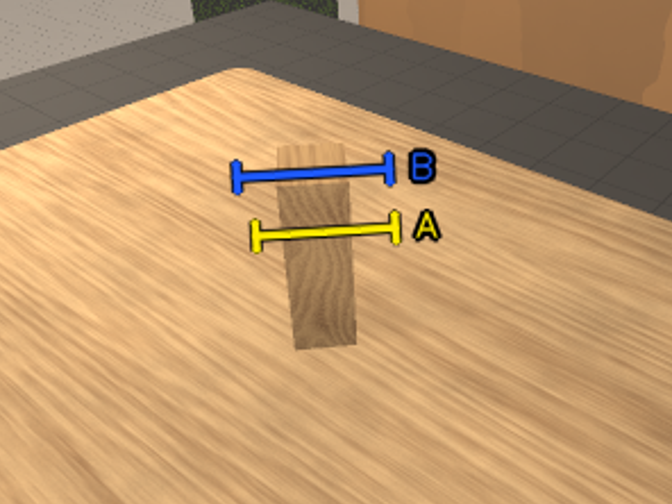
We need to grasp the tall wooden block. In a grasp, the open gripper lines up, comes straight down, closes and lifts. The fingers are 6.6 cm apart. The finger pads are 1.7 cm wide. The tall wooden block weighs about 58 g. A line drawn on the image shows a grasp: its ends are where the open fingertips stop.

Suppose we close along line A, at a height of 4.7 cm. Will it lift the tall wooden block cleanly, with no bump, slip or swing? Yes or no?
Yes
